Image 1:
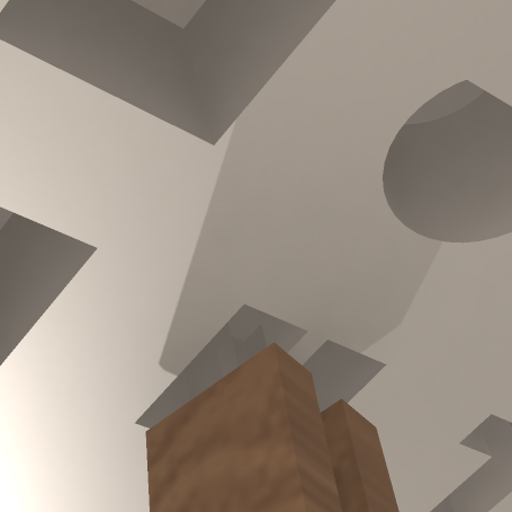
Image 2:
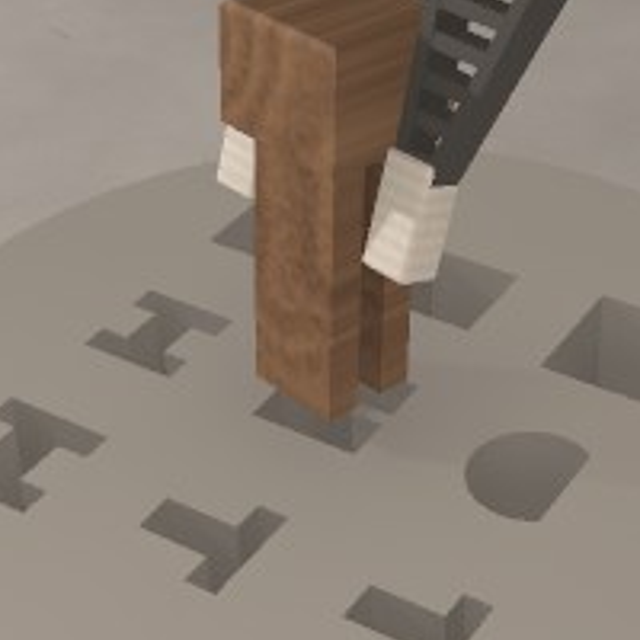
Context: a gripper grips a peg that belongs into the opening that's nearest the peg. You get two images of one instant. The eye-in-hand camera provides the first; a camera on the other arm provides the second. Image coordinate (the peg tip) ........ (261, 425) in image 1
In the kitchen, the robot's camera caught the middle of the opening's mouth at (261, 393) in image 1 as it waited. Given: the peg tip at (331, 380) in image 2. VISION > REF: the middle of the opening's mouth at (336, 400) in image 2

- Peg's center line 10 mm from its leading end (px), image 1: (274, 503)
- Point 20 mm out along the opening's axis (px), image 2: (330, 301)
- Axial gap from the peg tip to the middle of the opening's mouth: 3.7 mm
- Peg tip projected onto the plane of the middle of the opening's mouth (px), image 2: (332, 397)
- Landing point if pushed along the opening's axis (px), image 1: (255, 398)

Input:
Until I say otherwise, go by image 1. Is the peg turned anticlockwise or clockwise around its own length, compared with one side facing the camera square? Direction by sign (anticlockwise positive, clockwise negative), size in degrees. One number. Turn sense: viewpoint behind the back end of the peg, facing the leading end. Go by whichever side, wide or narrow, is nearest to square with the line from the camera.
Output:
33

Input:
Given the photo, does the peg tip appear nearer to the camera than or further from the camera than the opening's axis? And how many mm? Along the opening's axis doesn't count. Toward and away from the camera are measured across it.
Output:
Further, 0.5 mm

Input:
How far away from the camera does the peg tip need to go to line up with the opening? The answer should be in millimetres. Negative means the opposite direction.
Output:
-0.5

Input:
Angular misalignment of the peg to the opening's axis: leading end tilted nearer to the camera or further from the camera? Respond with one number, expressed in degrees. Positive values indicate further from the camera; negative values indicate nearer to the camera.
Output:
4

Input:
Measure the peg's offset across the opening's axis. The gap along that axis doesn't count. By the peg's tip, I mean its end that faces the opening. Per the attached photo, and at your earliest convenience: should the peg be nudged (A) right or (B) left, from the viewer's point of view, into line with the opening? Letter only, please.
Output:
A

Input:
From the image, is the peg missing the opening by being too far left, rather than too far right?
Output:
Yes

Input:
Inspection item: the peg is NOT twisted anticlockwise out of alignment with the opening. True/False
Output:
True

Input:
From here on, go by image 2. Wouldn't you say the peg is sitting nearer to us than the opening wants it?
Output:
No

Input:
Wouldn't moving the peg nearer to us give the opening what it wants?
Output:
Yes
